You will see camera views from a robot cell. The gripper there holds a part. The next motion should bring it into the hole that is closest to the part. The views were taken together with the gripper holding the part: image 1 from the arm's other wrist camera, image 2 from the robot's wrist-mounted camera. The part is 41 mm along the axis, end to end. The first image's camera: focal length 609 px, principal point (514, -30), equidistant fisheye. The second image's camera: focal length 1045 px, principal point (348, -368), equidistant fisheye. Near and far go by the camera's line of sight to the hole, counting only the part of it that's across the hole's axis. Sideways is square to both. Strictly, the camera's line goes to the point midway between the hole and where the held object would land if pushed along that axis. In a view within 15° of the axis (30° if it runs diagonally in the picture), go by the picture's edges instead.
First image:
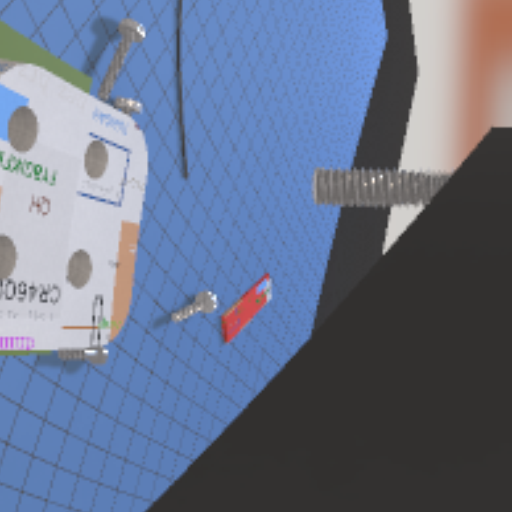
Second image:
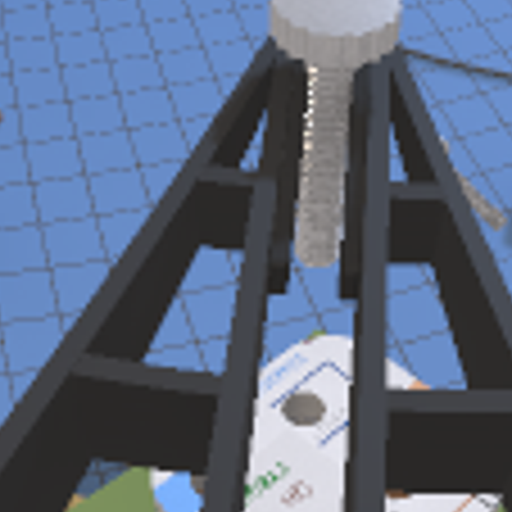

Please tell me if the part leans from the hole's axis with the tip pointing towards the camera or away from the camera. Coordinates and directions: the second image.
towards

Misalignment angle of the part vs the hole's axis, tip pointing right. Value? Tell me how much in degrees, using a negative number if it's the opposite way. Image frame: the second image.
0

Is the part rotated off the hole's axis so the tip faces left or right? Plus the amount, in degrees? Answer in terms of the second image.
0°

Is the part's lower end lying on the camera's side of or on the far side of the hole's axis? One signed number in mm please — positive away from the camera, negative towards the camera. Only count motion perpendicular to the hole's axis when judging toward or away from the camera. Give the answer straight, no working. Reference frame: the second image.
2.8

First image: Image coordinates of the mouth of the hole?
(96, 159)

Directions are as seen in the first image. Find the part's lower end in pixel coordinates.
(316, 186)

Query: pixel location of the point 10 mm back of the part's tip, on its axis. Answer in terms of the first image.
(382, 188)

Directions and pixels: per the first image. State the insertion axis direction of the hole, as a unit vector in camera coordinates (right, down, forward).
[-1.00, -0.03, 0.02]

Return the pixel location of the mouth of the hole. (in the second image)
(303, 409)

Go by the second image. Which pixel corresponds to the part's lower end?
(317, 253)

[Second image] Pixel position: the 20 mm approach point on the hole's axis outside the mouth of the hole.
(309, 347)

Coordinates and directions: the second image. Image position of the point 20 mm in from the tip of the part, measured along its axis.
(325, 142)

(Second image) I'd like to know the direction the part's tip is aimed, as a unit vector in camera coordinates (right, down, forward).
[-0.07, 0.97, 0.22]

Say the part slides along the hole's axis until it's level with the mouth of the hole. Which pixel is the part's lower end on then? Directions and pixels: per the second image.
(304, 394)

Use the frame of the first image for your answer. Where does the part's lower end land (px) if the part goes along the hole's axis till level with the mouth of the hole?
(105, 152)

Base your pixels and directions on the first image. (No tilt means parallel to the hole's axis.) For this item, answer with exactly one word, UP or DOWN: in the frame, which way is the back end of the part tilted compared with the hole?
UP
